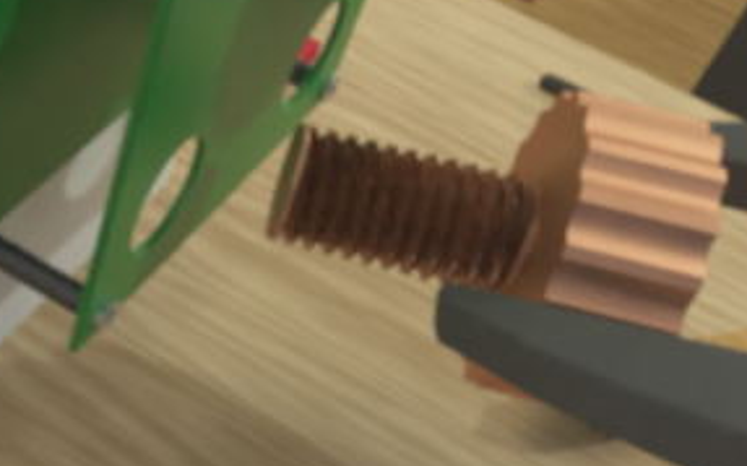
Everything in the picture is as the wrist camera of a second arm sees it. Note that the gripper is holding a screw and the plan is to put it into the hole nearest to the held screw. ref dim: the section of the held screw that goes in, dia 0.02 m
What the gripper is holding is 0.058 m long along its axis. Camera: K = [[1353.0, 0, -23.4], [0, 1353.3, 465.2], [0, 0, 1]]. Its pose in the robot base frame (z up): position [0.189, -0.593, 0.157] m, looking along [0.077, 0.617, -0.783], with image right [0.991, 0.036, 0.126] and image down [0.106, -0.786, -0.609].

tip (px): (282, 181)
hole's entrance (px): (168, 196)
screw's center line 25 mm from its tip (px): (435, 219)
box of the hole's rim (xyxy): [131, 135, 205, 255]
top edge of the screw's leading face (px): (299, 124)
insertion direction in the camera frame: [-0.81, -0.52, 0.28]
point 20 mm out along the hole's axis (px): (279, 258)
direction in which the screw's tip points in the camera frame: [-0.96, -0.26, 0.06]
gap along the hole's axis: 12 mm
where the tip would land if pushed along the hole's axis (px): (220, 147)
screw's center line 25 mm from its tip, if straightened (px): (422, 255)
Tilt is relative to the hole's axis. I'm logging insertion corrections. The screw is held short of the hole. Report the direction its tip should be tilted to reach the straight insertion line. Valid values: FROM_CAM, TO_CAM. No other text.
FROM_CAM
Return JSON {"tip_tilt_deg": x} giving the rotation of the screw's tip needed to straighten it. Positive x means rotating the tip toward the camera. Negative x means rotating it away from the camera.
{"tip_tilt_deg": -17}
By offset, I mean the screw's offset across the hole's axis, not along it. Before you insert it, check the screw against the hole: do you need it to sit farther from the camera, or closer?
Closer
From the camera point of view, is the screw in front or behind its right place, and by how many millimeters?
Behind, 14 mm
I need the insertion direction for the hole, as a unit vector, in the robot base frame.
[-0.83, 0.55, 0.00]
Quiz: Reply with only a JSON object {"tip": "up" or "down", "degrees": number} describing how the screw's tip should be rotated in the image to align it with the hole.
{"tip": "up", "degrees": 14}
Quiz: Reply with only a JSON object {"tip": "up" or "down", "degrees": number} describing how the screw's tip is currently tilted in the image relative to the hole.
{"tip": "down", "degrees": 14}
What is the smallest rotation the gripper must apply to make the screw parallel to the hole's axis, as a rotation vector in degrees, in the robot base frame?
[0, 0, -22]
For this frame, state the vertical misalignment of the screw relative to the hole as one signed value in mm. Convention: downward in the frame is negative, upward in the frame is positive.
+10 mm
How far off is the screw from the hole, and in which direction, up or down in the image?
10 mm up
